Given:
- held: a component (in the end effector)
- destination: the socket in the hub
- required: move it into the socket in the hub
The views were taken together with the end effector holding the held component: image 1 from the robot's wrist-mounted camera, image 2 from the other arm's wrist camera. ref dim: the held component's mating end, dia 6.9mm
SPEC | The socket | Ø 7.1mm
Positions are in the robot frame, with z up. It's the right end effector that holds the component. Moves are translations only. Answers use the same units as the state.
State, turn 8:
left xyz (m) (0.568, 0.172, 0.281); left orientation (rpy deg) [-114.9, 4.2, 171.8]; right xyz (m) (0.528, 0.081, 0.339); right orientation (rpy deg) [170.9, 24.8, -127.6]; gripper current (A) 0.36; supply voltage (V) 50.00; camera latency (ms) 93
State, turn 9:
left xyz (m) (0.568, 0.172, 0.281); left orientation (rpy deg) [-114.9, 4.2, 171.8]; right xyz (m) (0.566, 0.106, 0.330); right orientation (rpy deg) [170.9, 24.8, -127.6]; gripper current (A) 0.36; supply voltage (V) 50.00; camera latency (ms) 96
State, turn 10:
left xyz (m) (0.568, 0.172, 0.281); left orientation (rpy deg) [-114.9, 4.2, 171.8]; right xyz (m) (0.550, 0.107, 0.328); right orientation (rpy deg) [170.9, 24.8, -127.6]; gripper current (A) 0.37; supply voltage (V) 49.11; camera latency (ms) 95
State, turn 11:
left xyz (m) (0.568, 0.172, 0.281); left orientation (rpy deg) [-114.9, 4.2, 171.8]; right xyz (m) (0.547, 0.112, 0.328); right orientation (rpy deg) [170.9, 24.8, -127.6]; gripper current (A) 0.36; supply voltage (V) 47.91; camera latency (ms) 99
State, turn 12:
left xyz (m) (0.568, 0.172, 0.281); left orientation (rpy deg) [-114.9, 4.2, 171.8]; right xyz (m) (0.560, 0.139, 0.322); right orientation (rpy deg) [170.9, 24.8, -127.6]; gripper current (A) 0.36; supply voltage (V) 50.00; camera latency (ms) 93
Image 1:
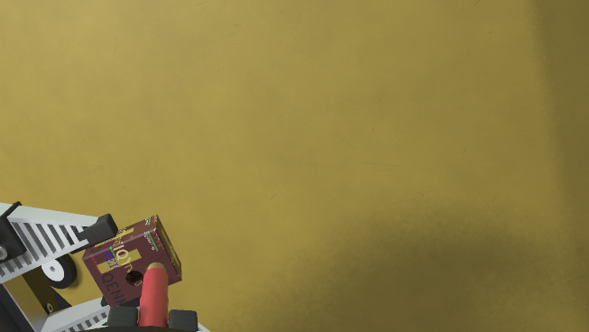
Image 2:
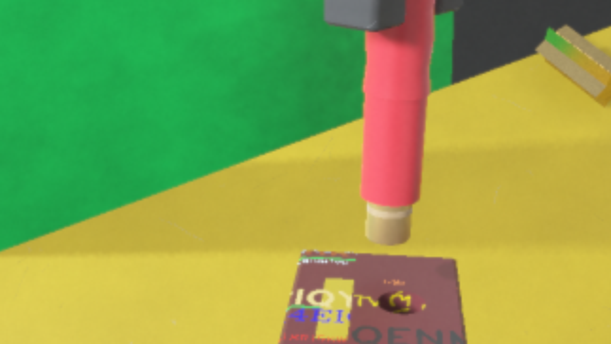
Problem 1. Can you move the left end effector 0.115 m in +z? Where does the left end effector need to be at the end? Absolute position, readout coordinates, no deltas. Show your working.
Now at (0.568, 0.172, 0.281)
Move by (0.000, 0.000, 0.115)
x: 0.568 + 0.000 = 0.568
y: 0.172 + 0.000 = 0.172
z: 0.281 + 0.115 = 0.396
Answer: (0.568, 0.172, 0.396)
